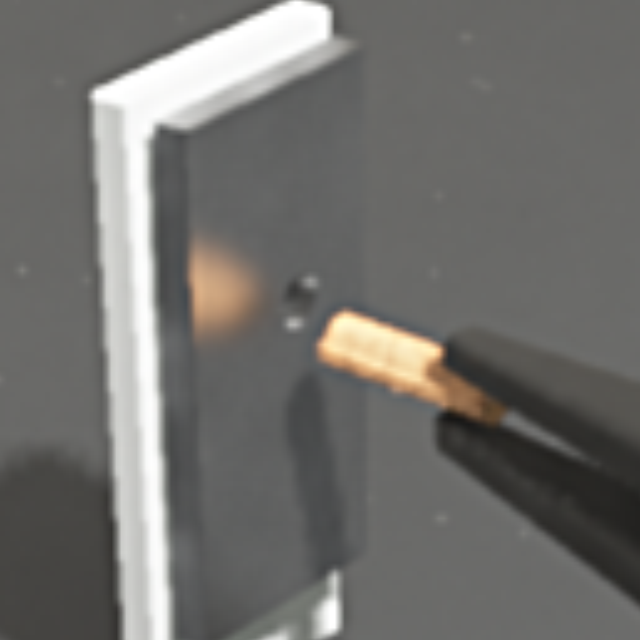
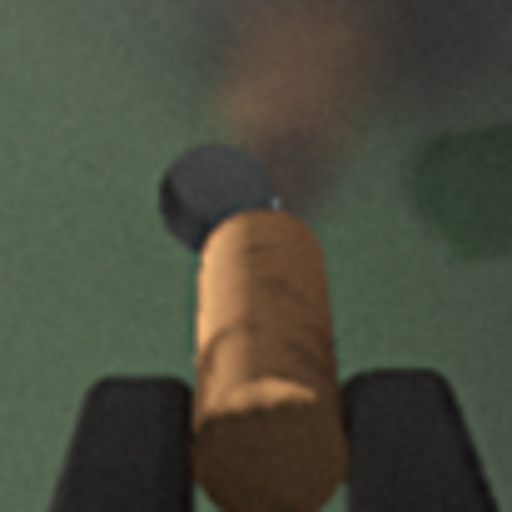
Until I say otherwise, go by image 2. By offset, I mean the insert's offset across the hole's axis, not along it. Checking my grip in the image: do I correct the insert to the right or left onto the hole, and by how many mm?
Left, 4 mm
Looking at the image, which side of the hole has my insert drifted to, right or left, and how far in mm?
Right, 4 mm
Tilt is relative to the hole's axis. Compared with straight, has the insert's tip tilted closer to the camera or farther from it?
Farther from the camera.
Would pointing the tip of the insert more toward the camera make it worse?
No
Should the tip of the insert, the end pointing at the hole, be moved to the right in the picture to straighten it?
Yes
